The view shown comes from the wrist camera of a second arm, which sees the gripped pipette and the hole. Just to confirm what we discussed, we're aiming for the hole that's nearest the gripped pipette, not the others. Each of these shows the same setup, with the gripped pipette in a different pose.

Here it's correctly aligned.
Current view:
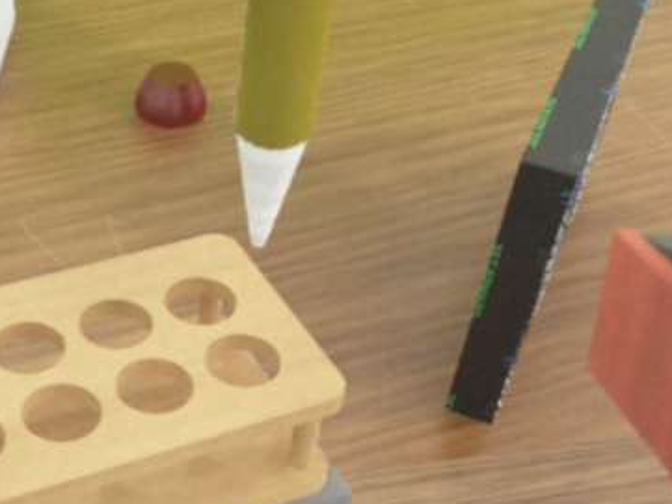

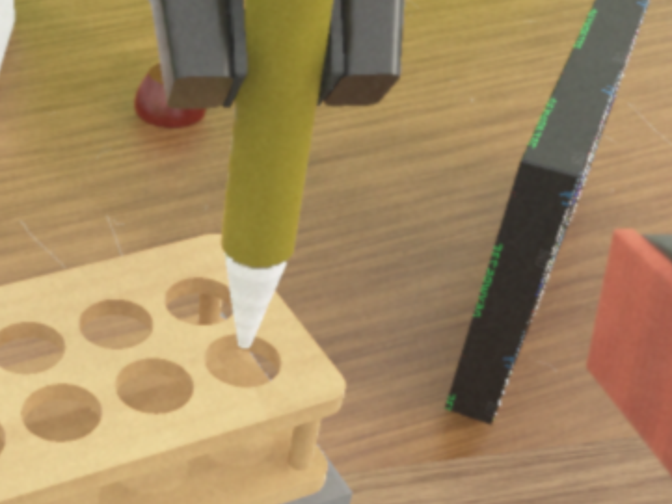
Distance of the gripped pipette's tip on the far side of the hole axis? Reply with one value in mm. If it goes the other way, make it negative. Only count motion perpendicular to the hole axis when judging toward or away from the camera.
0.0
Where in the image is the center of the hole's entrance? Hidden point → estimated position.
x=242, y=360
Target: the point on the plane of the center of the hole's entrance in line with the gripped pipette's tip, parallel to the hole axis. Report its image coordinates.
x=242, y=360
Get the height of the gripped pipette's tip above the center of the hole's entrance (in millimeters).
4.3 mm

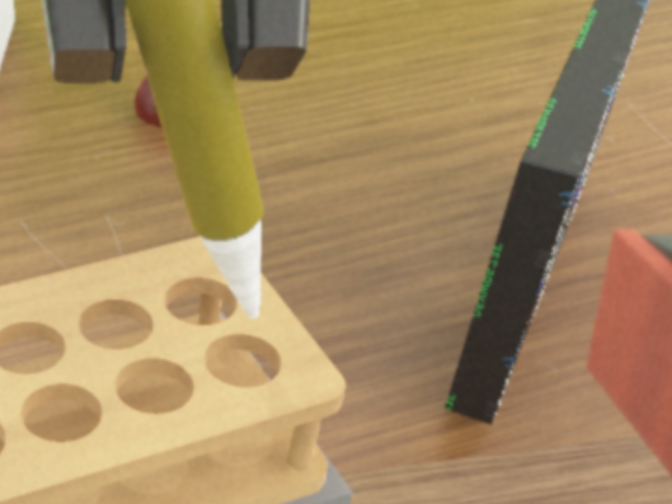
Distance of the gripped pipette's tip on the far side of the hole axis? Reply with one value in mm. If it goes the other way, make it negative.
2.7
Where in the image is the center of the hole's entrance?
x=242, y=360
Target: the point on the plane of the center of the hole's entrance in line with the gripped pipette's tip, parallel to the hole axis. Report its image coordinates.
x=248, y=351
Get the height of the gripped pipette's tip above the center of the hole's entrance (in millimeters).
9.7 mm
